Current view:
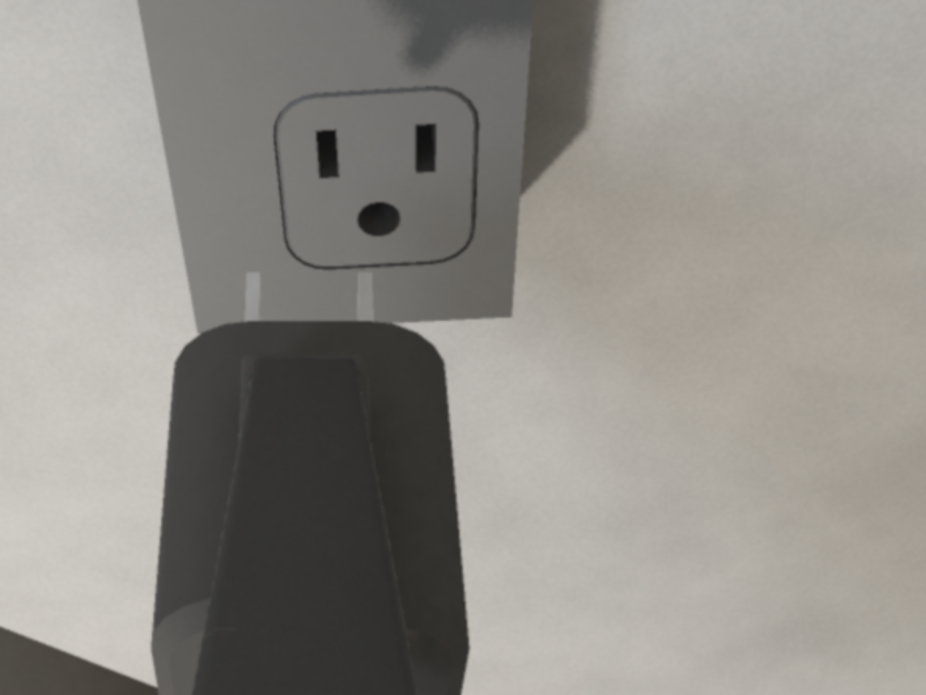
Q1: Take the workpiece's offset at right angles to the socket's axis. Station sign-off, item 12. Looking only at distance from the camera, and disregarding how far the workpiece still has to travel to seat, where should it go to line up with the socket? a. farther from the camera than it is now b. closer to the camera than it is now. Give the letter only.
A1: a
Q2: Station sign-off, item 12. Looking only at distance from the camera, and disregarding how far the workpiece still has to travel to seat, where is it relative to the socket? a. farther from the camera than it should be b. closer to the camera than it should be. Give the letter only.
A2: b
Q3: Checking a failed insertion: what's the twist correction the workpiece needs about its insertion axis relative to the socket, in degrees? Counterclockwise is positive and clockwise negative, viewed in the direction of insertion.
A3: 4°
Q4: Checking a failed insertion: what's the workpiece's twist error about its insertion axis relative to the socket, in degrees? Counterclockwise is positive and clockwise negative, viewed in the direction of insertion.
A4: -4°
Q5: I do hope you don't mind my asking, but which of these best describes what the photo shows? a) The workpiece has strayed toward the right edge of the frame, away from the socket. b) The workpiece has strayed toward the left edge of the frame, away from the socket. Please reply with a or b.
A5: b
